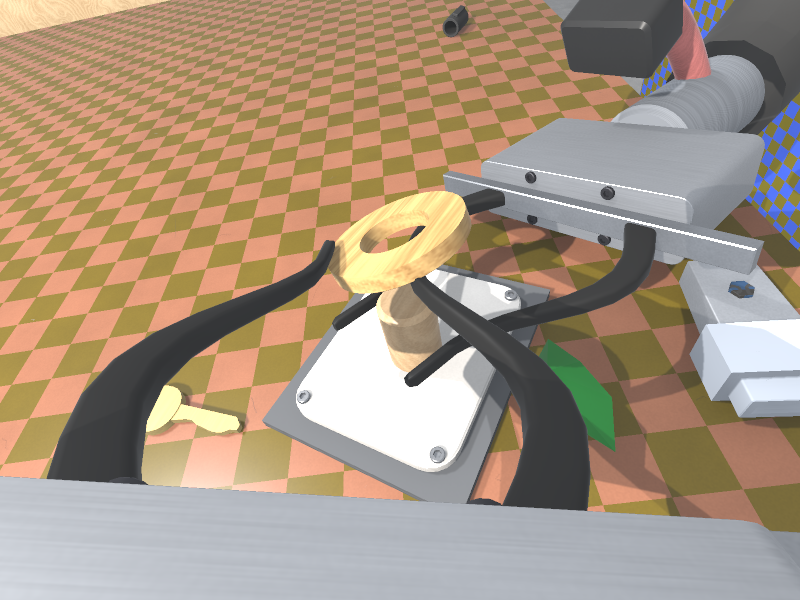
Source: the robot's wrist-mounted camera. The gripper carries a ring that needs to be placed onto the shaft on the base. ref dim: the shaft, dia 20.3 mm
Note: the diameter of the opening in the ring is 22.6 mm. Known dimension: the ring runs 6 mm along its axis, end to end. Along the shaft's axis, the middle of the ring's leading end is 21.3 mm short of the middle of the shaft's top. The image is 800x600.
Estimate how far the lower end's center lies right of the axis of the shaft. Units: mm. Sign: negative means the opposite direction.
+3

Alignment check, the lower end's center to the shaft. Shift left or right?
Left

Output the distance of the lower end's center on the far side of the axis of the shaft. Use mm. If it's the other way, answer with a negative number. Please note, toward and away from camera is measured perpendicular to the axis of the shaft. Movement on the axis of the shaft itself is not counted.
+2

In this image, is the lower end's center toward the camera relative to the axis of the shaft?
No

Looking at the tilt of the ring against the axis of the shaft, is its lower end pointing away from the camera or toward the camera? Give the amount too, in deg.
Toward, 14°

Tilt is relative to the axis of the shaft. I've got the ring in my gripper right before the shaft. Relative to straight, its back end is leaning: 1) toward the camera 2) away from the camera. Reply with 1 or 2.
2

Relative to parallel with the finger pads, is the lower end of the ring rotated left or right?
Right

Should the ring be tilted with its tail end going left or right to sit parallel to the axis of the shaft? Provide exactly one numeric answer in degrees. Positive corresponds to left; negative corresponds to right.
-12
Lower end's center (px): (401, 246)
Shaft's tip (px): (404, 299)
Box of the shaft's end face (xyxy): [380, 282, 428, 318]
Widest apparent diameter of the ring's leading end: 148 px
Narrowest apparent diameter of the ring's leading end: 65 px
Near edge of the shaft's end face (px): (408, 318)
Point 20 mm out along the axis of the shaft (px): (394, 256)
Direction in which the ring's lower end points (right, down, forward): [0.39, 0.75, 0.53]
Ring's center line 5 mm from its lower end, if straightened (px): (398, 233)
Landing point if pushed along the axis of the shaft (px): (411, 293)
